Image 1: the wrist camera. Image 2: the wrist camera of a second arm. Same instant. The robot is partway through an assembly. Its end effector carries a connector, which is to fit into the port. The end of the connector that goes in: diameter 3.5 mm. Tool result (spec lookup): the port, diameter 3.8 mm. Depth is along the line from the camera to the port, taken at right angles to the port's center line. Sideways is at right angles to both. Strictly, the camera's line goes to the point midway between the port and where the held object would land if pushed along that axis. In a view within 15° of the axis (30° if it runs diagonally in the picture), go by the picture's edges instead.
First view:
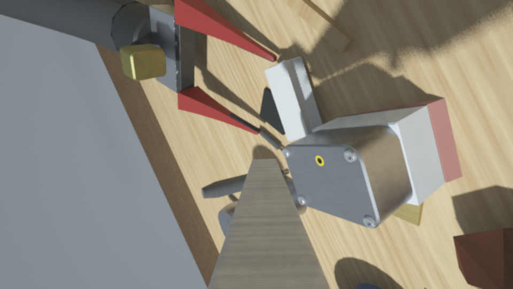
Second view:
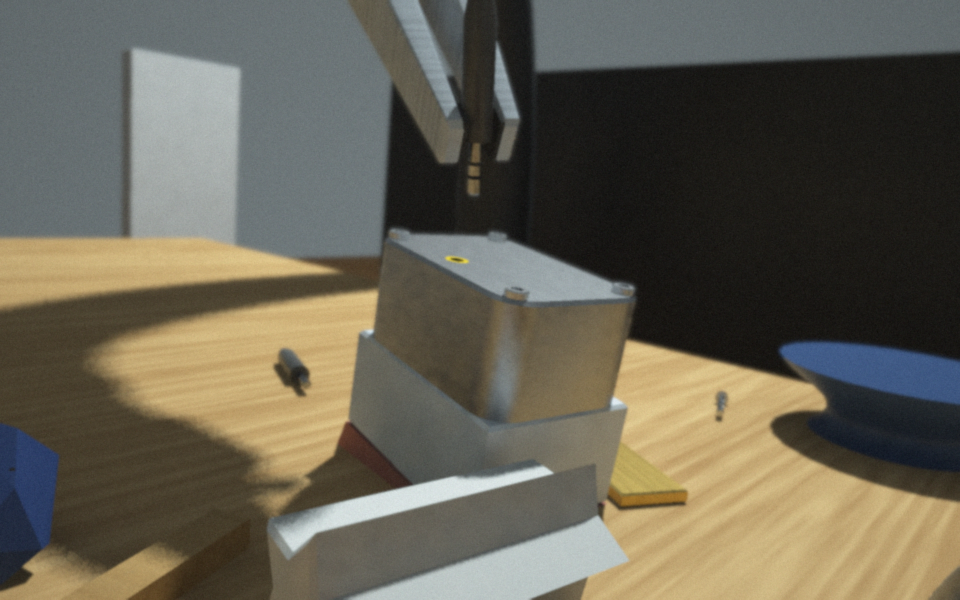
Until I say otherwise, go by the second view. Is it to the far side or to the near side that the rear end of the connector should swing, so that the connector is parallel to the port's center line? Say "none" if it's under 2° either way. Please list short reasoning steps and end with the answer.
If it were straight, the connector would be seen about 83° from end-on
It's seen about 74° from end-on
Its rear end leans 83 - 74 = 9° to the near side, so its tip points to the far side
Final answer: far side
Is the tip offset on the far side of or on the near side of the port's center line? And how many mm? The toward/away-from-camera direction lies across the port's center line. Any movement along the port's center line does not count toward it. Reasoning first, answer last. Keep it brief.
The second view: tip at (474, 194), port at (456, 259)
The first view: tip at (288, 170), port at (319, 160)
Let g be the gap along the axis, d the offset away from the second view's camera, and s the offset to the right in the second view
s ≈ 1.8 mm
In the second view it looks 17.5 mm out along the axis: 0.98 g + 0.22 d = 17.5
In the first view it looks -3.5 mm across the axis (down is positive): 0.85 d + 0.53 s = -3.5
Solving: g = 19.0 mm, d = -5.2 mm
Final answer: near side, 5.2 mm
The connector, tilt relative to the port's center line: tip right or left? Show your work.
Tip at (474, 194)
30 mm back along its center line: (478, 73)
If it were straight, that would be at (493, 74)
The difference has a component of 15.3 px left
At about 4.09 px/mm, that's 15.3 / 4.09 = 3.7 mm
Its rear end leans asin(3.7 / 30) = 7° that way, so its tip points right
Final answer: right
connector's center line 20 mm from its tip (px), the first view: (256, 179)
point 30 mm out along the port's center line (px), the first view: (279, 182)
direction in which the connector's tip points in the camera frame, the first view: [0.90, -0.17, 0.41]
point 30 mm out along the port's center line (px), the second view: (474, 149)
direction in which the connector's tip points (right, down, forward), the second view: [-0.04, 0.91, 0.41]
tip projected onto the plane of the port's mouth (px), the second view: (462, 265)
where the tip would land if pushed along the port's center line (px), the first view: (312, 157)
